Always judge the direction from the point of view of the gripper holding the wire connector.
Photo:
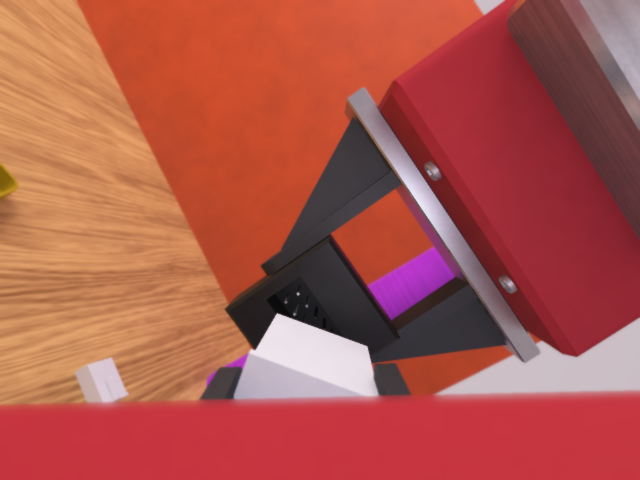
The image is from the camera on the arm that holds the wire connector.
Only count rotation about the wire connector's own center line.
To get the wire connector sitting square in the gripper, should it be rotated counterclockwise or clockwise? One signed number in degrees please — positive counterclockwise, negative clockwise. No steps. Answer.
21

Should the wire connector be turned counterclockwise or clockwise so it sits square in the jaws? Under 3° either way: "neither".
Counterclockwise
